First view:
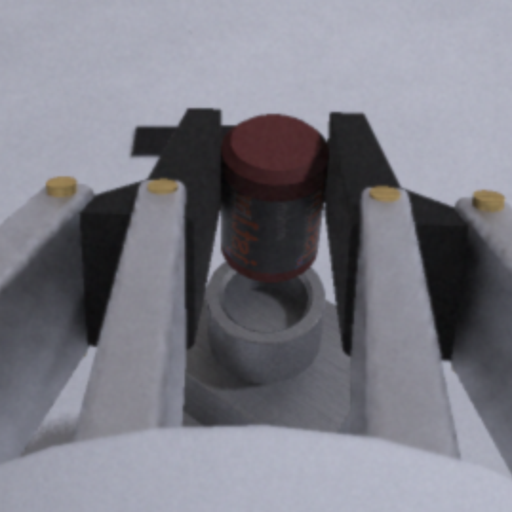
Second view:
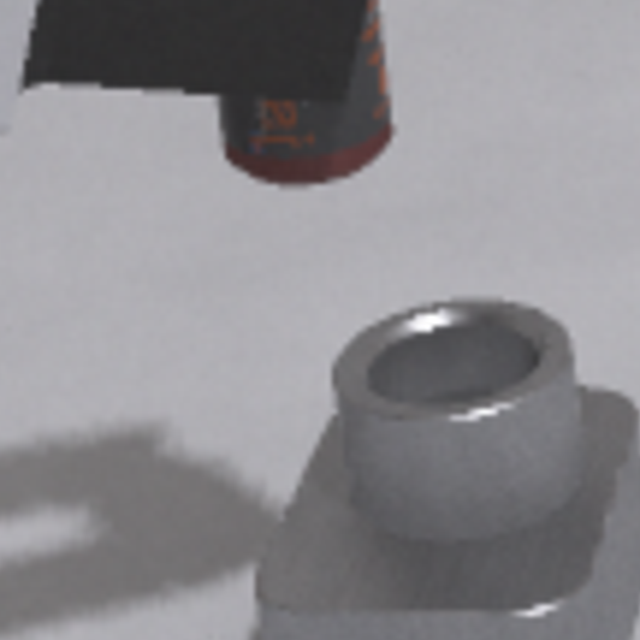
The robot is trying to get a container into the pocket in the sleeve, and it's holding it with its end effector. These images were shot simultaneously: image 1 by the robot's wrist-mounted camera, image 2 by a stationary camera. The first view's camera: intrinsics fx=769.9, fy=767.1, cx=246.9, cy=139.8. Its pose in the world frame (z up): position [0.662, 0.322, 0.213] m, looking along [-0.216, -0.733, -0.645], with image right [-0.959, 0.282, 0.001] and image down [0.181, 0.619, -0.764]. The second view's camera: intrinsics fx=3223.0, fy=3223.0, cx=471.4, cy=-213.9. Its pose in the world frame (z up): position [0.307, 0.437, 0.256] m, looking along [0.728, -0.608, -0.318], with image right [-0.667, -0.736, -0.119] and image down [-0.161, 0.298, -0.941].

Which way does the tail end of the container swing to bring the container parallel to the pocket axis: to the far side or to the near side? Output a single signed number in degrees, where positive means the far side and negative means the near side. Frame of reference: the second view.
0.9

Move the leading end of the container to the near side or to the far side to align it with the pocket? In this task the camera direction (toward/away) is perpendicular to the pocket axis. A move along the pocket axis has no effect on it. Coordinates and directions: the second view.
far side

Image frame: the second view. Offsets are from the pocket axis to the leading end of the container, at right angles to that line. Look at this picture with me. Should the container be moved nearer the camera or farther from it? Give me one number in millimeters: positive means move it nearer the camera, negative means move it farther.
-5.5 mm
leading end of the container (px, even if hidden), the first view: (268, 250)
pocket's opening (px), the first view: (265, 293)
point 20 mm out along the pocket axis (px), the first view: (266, 244)
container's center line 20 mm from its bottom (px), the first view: (272, 187)
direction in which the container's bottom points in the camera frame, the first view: [-0.03, 0.78, 0.63]
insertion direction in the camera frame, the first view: [0.00, 0.76, 0.65]
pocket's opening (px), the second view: (451, 356)
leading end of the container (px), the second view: (310, 154)
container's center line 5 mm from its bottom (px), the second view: (306, 119)
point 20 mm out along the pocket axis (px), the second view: (433, 225)
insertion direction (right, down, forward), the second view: [0.12, 0.94, 0.32]
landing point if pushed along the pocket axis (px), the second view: (345, 392)
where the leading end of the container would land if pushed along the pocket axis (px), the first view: (266, 341)
